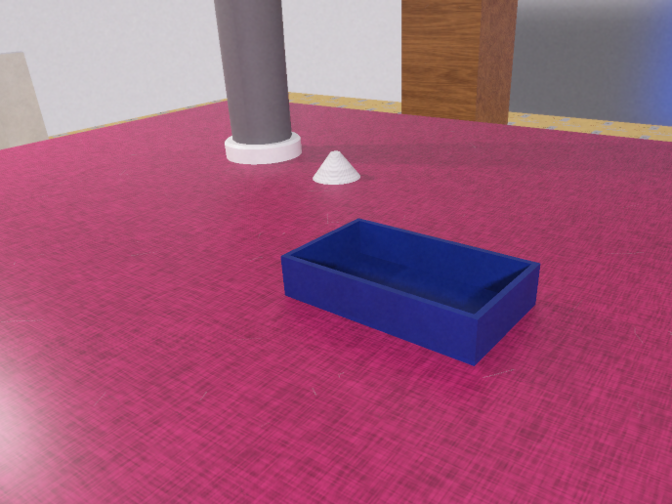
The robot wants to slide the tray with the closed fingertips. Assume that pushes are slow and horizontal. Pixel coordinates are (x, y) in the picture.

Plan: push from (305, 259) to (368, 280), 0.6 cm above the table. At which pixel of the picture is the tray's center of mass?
(406, 286)

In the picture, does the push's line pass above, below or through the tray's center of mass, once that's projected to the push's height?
Through it

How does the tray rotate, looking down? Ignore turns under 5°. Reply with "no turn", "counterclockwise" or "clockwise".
no turn
